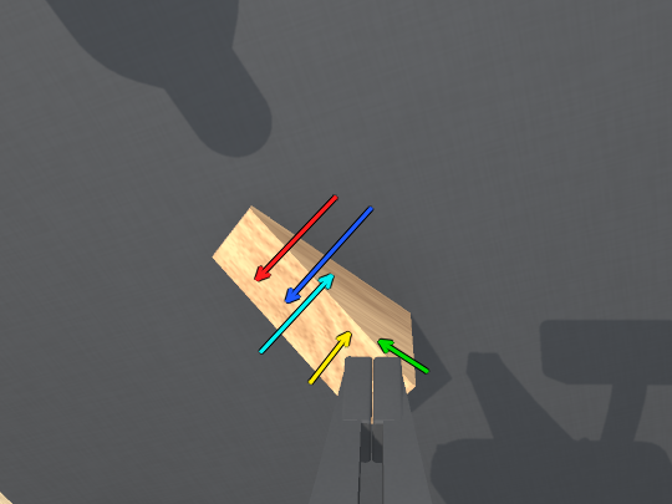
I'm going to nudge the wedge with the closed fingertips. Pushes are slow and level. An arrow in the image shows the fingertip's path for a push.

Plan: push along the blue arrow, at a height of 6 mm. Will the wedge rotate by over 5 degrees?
Yes.
